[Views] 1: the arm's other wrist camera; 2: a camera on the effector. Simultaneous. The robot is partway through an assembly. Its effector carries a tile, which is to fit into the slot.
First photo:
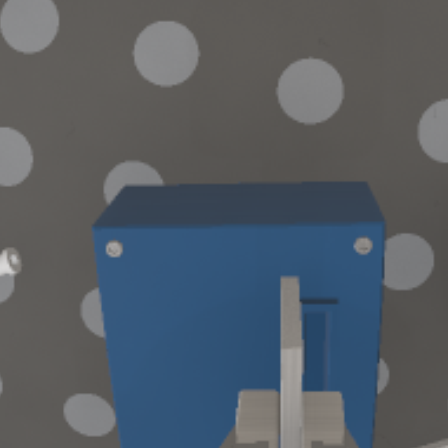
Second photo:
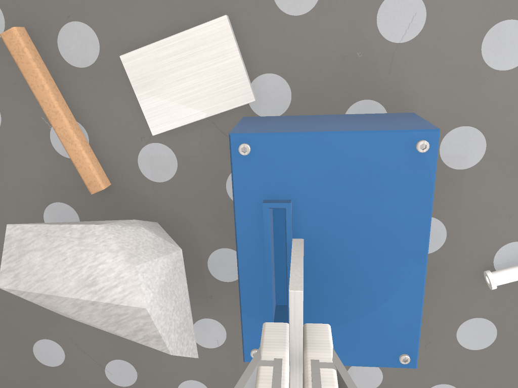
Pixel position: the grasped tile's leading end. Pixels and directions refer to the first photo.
(288, 363)

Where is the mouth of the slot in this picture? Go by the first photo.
(316, 397)

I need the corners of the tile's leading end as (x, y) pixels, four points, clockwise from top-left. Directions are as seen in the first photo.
(281, 276), (298, 276), (295, 438), (280, 438)

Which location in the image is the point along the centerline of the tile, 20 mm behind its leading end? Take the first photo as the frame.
(289, 407)

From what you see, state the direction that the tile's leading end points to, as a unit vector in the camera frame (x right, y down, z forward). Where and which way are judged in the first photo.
[0.06, -0.28, 0.96]

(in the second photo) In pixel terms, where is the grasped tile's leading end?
(298, 295)

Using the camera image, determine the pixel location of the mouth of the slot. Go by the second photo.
(278, 270)

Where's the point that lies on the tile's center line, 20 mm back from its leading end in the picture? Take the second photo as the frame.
(297, 327)

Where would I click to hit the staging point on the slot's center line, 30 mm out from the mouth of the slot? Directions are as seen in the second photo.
(273, 317)

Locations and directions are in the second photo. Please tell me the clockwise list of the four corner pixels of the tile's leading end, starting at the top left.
(292, 238), (303, 238), (303, 347), (292, 346)

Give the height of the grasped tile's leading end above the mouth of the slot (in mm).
0.2

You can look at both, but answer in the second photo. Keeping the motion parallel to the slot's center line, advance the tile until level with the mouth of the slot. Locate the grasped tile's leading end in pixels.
(298, 295)

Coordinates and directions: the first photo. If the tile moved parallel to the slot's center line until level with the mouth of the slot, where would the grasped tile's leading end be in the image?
(288, 362)

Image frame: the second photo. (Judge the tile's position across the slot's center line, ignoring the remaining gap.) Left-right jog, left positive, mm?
8.0 mm

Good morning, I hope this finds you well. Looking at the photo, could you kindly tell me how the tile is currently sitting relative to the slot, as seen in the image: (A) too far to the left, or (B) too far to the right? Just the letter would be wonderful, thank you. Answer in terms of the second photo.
B

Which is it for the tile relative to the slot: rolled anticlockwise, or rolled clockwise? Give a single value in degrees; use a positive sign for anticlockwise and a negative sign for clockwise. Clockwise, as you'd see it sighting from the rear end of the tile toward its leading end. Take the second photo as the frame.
-0.7

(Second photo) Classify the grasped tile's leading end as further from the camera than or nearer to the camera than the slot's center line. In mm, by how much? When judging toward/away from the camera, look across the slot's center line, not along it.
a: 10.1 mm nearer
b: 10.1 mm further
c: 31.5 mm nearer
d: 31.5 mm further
b

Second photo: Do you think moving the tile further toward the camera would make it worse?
No
